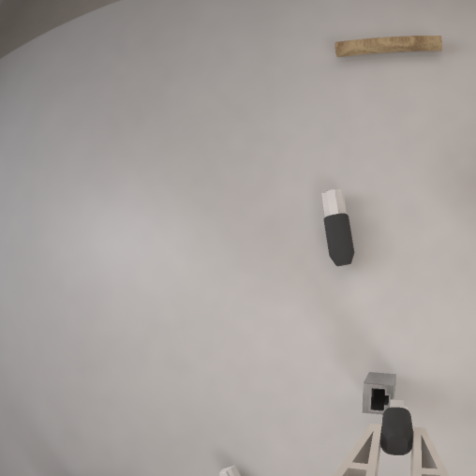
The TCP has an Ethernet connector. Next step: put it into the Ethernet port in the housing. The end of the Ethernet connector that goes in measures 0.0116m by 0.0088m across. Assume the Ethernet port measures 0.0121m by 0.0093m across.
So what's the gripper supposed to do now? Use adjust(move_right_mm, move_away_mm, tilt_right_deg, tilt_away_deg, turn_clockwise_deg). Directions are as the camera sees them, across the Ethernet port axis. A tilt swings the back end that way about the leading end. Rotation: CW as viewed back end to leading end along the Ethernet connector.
adjust(-10.4, -1.5, -3, 0, 0)
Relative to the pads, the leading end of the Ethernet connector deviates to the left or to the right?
left
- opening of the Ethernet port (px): (377, 399)
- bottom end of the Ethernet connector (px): (396, 410)
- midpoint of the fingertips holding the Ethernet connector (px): (396, 437)
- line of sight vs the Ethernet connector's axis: 19°
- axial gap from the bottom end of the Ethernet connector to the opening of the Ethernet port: 0.0072 m
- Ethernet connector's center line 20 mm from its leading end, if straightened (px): (394, 424)
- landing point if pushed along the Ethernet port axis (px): (396, 406)
